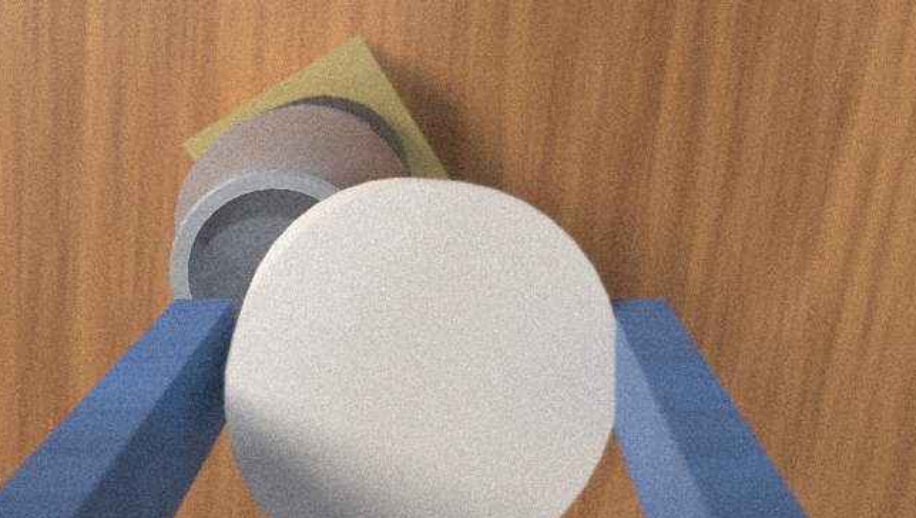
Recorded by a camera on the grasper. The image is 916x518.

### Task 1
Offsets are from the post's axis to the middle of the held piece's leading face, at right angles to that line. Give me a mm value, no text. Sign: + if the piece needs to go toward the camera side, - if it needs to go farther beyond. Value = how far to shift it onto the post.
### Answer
-6.1
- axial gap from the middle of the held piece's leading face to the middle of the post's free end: 35.9 mm
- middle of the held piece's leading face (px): (404, 335)
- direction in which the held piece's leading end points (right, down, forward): [-0.24, -0.01, 0.97]
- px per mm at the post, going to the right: 5.5
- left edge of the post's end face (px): (174, 253)
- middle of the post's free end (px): (276, 273)
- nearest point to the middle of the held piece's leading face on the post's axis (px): (238, 347)
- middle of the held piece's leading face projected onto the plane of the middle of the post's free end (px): (399, 265)
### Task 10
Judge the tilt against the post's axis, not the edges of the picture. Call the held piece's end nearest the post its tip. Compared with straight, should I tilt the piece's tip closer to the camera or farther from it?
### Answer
Closer to the camera.
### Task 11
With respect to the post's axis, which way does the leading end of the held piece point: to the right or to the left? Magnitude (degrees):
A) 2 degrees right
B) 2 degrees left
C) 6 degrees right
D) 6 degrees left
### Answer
D
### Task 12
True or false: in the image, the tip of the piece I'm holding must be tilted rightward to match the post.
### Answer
True
